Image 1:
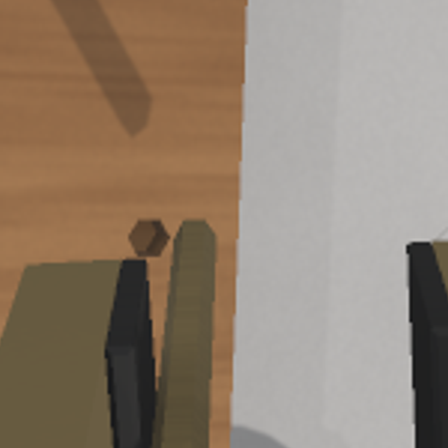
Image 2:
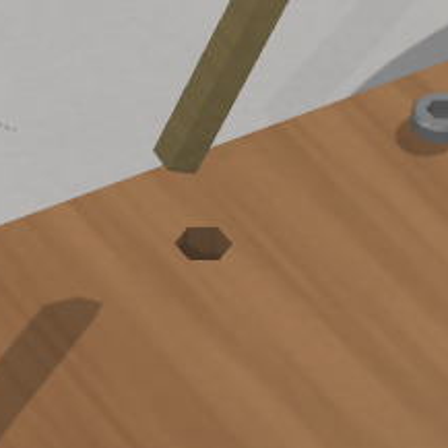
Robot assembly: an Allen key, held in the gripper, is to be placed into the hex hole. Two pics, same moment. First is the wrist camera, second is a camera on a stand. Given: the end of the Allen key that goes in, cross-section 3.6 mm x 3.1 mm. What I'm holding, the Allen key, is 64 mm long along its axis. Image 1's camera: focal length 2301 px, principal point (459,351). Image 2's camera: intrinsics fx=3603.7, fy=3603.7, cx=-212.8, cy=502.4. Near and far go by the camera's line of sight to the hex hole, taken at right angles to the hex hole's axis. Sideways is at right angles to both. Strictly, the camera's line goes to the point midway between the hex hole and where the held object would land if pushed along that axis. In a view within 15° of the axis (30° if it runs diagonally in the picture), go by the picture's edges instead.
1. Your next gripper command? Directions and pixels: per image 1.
Tilt the Allen key's back end 13.9° toward the top of the picture and 13.9° away from the viewer, pivoting on its leading end. Turn it 7.1° clockwise, as seen from its back end. Move the Allen key 1.6 mm toward the bottom of the picture and 1.8 mm toward the viewer. Then push it straight in.
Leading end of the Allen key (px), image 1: (195,236)
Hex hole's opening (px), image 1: (149,238)
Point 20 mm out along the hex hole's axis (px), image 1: (219,268)
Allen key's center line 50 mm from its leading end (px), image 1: (181,430)
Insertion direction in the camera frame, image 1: [-0.40, -0.16, 0.90]
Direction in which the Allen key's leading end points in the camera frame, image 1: [-0.09, -0.29, 0.95]
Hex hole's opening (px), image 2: (203,243)
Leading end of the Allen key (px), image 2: (178,155)
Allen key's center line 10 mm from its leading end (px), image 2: (228,58)
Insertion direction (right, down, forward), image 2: [0.04, 0.70, 0.71]
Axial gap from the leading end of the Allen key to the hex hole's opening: 6.2 mm
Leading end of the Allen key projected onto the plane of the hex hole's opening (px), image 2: (174,228)
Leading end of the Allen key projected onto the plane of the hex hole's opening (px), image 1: (174,228)
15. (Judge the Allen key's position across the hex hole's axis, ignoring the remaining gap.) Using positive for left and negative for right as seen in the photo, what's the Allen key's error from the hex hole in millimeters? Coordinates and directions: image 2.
+2.0 mm
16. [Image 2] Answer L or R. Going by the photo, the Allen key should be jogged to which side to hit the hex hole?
R
